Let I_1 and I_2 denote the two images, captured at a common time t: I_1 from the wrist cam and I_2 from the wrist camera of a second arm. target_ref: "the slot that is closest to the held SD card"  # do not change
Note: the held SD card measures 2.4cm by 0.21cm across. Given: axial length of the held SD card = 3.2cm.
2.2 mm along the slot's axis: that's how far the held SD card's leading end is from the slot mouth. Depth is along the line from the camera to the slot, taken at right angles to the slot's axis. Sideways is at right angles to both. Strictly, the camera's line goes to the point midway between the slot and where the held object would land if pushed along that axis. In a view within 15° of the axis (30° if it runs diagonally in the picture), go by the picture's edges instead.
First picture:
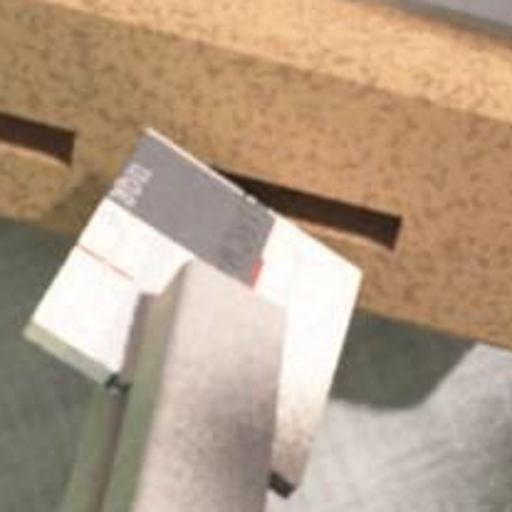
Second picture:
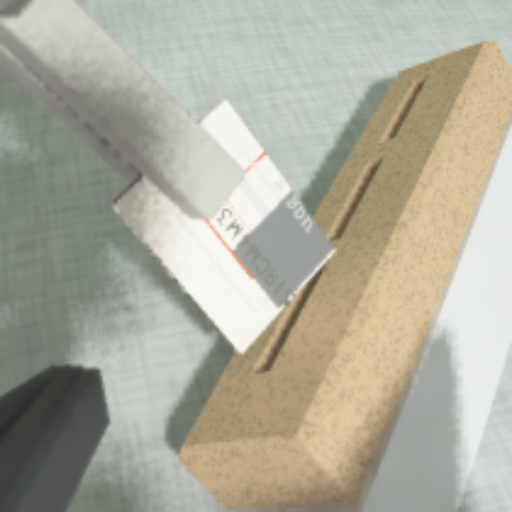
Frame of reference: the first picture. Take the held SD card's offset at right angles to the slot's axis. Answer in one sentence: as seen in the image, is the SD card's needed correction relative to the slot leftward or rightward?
Its needed correction is rightward.

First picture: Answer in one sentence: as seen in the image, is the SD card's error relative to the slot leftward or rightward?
Its error is leftward.

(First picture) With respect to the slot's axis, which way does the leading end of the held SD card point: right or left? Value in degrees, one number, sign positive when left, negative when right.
0

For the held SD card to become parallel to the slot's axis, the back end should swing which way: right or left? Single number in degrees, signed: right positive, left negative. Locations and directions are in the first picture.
0

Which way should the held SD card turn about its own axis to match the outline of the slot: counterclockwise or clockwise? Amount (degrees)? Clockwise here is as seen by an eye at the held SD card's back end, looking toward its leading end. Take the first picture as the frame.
Counterclockwise, 23 degrees

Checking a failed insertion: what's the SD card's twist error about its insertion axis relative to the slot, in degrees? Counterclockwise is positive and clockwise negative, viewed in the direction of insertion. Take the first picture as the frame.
-23°

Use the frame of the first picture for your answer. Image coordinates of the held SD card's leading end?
[251, 208]

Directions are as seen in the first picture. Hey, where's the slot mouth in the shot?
[265, 200]

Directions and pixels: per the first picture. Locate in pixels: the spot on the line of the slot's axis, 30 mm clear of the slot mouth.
[187, 384]

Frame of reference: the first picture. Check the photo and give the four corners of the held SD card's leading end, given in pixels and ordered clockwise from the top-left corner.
[148, 126], [362, 271], [349, 285], [137, 143]

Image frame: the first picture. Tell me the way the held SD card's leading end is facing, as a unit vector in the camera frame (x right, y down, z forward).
[0.16, -0.56, 0.81]

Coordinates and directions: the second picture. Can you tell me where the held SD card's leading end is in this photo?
[286, 300]

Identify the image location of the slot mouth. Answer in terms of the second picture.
[291, 314]

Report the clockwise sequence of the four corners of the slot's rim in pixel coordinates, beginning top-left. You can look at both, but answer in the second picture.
[310, 264], [329, 259], [269, 371], [250, 374]

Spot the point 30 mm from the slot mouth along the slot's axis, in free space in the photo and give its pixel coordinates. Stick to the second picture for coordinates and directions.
[181, 174]

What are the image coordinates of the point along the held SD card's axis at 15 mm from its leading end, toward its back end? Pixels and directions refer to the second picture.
[233, 233]

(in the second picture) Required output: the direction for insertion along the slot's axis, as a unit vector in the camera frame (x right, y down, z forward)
[0.52, 0.68, 0.52]

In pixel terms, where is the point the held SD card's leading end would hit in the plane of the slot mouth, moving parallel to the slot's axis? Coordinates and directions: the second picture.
[294, 310]

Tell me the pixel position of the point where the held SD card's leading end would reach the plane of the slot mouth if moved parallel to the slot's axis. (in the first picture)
[256, 196]
